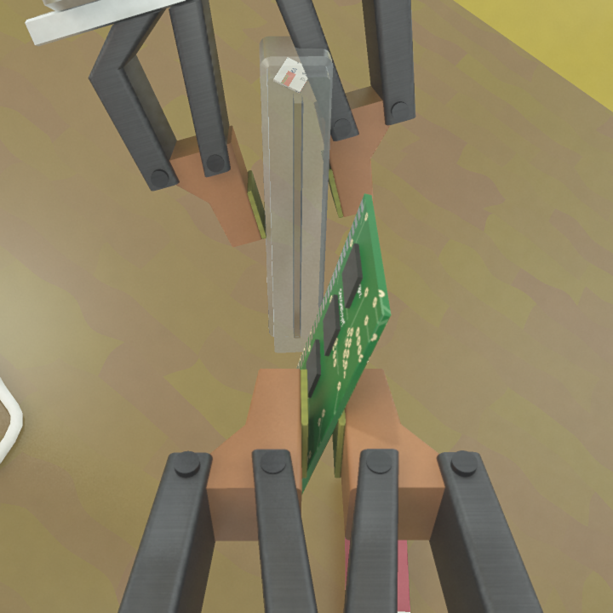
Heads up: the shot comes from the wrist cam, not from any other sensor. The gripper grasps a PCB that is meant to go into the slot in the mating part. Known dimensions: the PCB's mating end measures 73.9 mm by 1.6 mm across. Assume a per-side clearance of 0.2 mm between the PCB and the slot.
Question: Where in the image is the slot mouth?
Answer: (298, 237)
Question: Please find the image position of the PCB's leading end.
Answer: (318, 320)
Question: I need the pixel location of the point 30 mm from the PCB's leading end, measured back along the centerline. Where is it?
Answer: (321, 418)
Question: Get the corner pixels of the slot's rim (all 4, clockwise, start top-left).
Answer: (294, 108), (303, 108), (300, 335), (293, 335)
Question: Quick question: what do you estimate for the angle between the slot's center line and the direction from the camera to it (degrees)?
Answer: 35°
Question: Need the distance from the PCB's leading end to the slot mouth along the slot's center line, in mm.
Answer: 25.7 mm
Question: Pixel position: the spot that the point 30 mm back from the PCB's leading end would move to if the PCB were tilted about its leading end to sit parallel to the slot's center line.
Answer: (330, 416)
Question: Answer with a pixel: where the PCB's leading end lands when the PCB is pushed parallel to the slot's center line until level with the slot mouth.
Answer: (310, 256)
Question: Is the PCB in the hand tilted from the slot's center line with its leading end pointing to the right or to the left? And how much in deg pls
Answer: Right, 3°
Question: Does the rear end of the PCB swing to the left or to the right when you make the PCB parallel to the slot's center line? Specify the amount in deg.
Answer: Right, 3°
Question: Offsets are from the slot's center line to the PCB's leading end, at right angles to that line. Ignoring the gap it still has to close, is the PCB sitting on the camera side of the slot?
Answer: No
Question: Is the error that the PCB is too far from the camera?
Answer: Yes
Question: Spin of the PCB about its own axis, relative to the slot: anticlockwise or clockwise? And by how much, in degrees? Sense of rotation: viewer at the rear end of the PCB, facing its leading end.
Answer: Clockwise, 15°
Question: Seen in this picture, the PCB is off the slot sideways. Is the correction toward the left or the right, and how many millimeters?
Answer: Toward the left, 2.7 mm
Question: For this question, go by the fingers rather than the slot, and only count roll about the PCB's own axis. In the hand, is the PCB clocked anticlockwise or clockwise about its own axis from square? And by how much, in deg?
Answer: Clockwise, 15°
